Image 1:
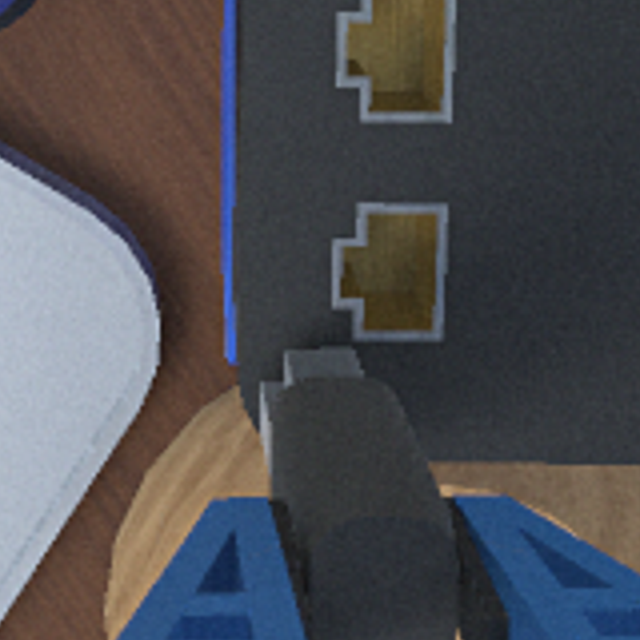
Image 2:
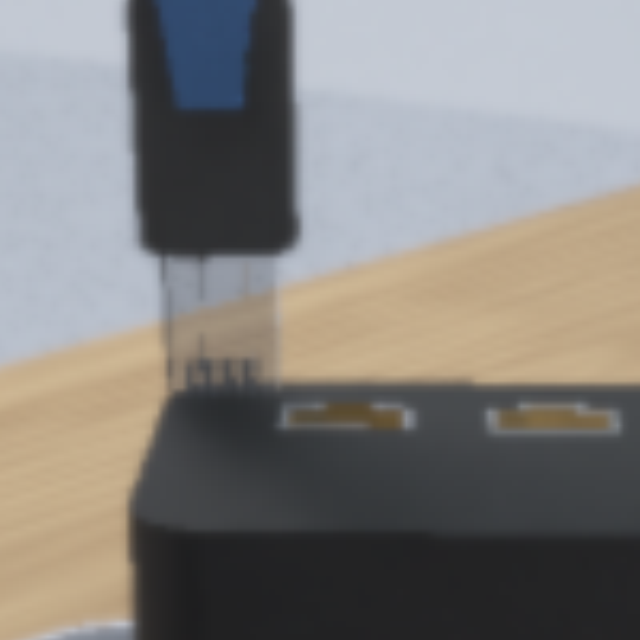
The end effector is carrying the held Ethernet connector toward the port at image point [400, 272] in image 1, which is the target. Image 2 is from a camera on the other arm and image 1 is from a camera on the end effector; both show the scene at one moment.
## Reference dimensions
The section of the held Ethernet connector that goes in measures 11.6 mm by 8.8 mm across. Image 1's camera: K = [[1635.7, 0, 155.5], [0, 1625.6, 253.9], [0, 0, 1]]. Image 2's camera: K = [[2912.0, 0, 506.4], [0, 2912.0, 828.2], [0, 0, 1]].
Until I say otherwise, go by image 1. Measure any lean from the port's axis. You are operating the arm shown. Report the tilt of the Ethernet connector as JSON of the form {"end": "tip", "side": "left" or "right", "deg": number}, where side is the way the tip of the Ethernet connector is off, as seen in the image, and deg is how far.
{"end": "tip", "side": "left", "deg": 1.7}

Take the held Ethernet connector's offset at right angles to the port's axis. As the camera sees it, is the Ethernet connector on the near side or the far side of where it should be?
the far side

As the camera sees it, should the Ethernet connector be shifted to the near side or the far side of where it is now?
the near side

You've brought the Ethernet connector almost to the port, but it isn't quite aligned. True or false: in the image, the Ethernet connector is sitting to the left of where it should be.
True

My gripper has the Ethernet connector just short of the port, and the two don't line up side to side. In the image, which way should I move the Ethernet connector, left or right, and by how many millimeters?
Right, 11 mm
